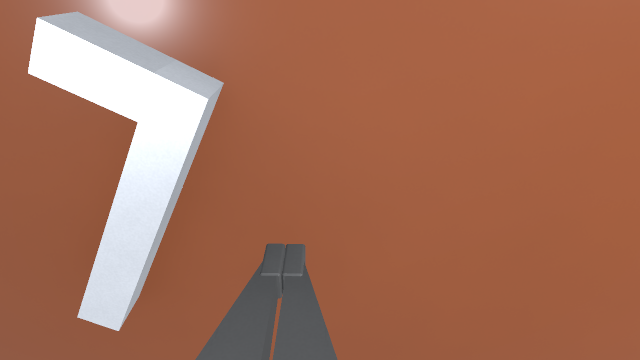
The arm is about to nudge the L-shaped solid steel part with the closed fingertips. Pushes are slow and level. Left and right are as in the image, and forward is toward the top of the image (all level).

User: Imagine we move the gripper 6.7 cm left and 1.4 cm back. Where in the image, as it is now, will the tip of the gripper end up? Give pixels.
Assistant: (92, 284)

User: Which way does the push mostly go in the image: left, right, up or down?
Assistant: left

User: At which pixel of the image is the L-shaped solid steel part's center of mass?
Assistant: (137, 181)

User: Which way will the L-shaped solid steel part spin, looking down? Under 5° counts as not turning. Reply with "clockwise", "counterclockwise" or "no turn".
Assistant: clockwise

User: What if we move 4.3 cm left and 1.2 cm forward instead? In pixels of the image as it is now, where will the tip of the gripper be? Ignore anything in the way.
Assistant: (146, 223)
